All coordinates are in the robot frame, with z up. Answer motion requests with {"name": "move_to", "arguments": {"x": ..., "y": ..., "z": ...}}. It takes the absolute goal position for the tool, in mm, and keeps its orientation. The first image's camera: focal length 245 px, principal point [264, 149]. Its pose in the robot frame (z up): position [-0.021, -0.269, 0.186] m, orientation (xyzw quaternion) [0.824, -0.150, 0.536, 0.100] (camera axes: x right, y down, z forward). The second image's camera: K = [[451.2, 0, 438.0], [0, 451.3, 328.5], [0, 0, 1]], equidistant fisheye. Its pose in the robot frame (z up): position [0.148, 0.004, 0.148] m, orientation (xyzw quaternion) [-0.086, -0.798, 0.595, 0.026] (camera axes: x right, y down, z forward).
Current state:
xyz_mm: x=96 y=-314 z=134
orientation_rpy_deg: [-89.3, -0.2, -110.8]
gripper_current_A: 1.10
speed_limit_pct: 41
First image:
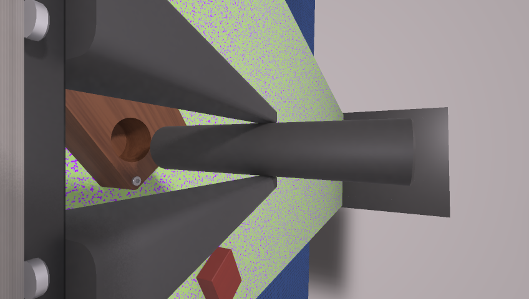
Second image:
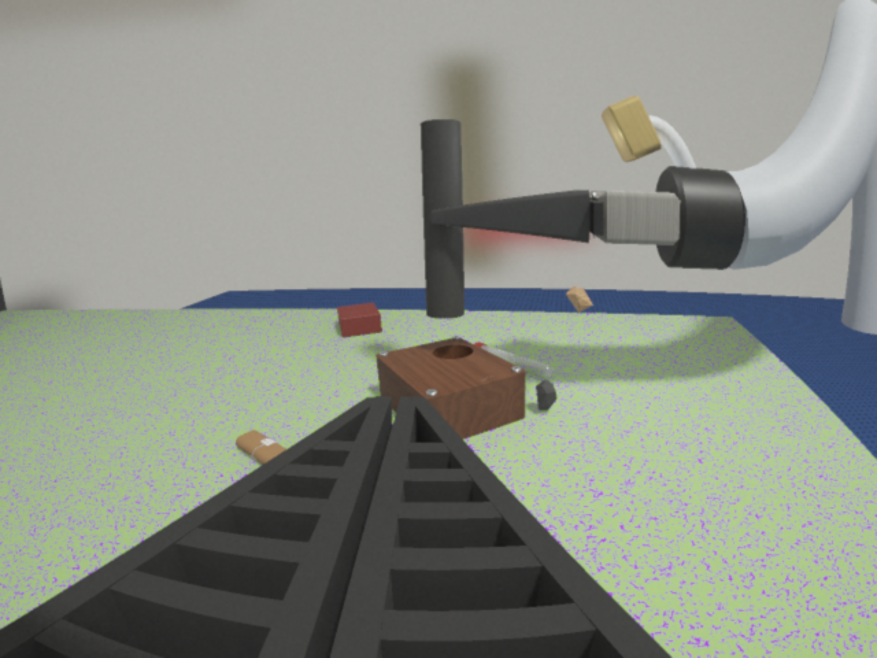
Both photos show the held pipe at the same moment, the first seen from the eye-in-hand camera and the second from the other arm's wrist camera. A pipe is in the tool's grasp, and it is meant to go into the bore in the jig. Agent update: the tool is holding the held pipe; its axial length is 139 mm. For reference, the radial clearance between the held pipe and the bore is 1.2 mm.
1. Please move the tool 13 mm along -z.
{"name": "move_to", "arguments": {"x": 96, "y": -314, "z": 121}}
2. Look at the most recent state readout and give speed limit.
41%
